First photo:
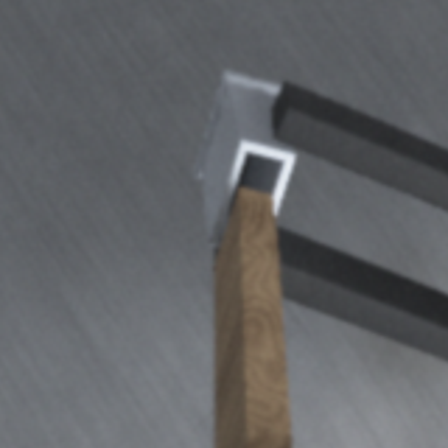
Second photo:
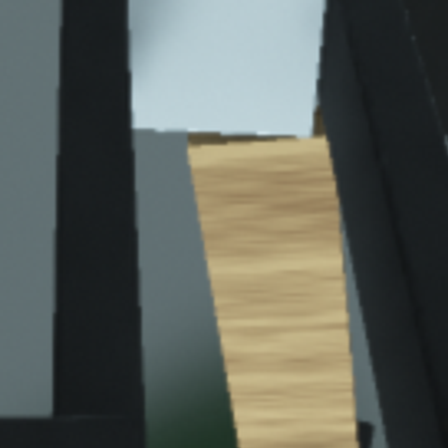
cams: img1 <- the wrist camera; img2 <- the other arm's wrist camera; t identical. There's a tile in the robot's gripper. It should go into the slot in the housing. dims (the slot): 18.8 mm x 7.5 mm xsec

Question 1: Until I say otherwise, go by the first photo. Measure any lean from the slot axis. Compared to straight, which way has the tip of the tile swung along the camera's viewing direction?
Toward the camera
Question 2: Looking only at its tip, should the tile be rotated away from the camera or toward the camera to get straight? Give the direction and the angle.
Away from the camera, 8°
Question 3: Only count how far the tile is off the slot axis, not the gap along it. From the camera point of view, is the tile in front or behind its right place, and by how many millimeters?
Behind, 4.3 mm
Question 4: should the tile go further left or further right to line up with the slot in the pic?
further right
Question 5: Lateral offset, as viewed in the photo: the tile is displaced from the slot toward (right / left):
Left
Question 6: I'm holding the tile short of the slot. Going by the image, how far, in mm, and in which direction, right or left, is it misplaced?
2.3 mm, left
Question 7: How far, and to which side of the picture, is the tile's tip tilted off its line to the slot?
4° to the right
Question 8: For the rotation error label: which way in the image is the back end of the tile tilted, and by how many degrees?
Left, 4°
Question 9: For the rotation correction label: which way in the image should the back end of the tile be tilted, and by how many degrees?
Right, 4°
